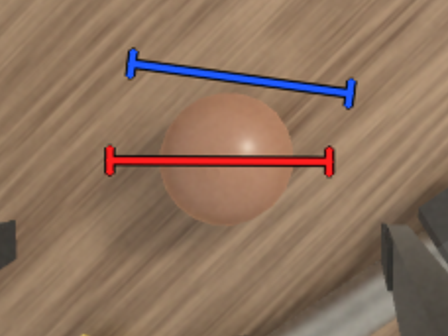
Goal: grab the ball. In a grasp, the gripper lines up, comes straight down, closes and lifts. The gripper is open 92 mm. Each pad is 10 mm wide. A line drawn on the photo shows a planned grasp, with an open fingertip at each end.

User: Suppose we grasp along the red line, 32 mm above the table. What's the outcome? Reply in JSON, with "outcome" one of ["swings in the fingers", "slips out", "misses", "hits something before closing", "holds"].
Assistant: {"outcome": "holds"}
